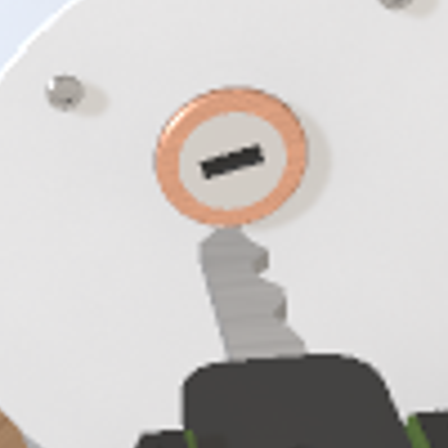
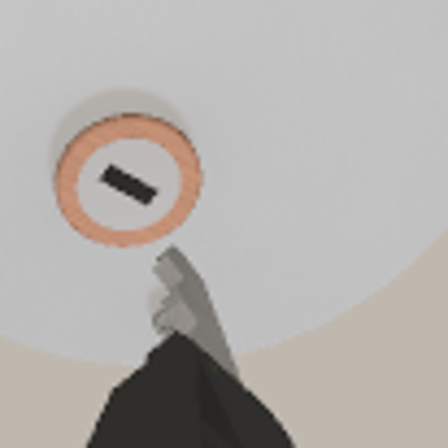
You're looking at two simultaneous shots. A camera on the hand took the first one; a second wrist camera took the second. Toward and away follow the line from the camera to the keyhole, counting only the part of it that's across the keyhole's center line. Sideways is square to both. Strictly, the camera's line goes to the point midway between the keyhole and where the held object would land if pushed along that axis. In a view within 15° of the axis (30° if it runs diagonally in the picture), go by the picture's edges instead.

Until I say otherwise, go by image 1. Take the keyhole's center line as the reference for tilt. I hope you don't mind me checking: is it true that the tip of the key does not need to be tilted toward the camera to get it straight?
Yes
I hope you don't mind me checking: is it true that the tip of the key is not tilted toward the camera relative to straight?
No
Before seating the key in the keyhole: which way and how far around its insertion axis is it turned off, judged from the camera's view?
clockwise 13.9°
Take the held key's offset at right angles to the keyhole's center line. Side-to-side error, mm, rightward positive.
-3 mm
